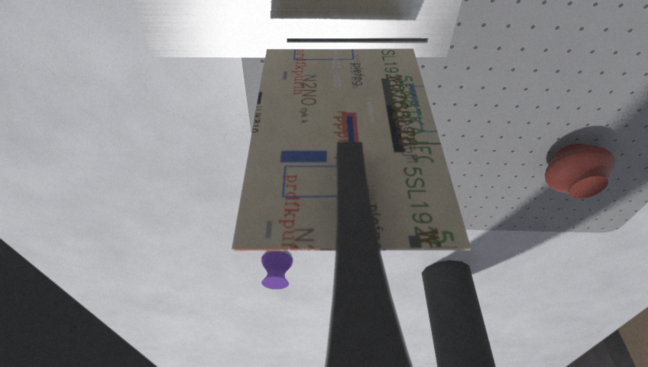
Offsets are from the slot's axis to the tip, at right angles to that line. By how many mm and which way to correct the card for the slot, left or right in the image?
6.7 mm right

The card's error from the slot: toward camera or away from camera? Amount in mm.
Toward camera, 3.4 mm.

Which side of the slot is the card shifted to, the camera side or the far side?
The camera side, 3.4 mm.
